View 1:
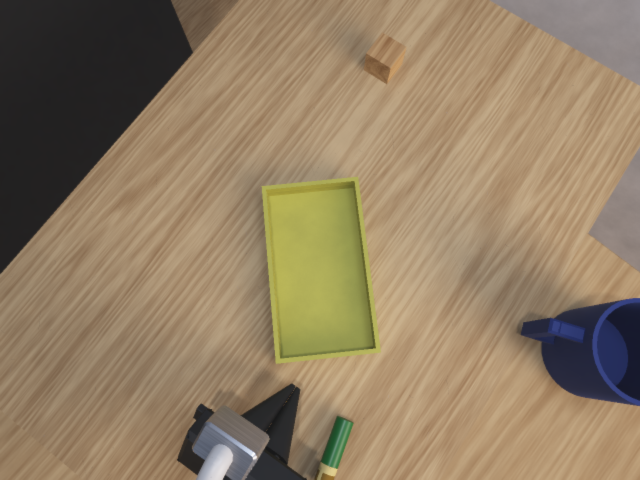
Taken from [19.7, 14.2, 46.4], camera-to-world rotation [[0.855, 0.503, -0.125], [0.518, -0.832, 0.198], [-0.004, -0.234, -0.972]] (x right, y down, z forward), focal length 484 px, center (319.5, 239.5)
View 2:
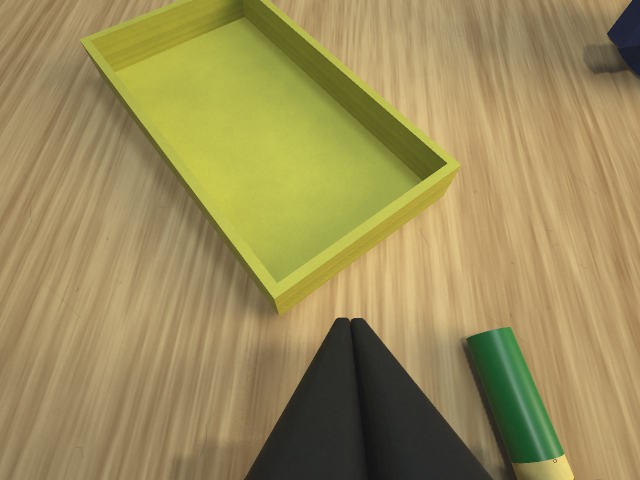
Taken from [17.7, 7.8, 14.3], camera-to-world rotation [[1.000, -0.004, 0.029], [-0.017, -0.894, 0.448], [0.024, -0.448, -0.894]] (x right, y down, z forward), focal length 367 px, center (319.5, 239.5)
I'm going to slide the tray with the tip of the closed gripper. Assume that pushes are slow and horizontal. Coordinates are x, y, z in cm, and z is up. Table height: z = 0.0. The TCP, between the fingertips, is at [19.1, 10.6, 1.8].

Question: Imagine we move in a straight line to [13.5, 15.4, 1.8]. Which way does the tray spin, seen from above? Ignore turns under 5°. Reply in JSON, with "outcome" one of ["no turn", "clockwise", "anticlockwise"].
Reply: {"outcome": "clockwise"}

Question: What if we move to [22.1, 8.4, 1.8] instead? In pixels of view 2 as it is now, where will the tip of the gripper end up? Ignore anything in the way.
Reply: [447, 399]

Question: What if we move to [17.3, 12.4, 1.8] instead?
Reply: [297, 281]

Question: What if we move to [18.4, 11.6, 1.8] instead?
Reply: [327, 301]

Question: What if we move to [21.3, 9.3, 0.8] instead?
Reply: [411, 373]
